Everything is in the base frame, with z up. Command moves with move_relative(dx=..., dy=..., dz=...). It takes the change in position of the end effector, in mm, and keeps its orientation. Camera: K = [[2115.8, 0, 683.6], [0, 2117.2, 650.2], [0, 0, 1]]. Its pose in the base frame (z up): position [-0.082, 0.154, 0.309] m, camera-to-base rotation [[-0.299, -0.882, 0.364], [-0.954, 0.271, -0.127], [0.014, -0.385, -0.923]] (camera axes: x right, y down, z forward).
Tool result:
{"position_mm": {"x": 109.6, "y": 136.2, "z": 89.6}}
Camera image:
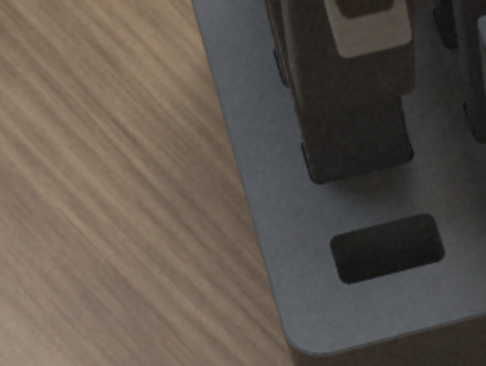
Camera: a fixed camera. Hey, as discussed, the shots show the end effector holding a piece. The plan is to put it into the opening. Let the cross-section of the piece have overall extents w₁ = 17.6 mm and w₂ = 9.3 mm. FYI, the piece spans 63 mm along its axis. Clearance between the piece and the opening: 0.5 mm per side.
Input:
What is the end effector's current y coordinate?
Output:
136.2
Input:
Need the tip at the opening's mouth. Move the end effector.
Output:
move_relative(dx=0.0, dy=0.1, dz=-46.4)
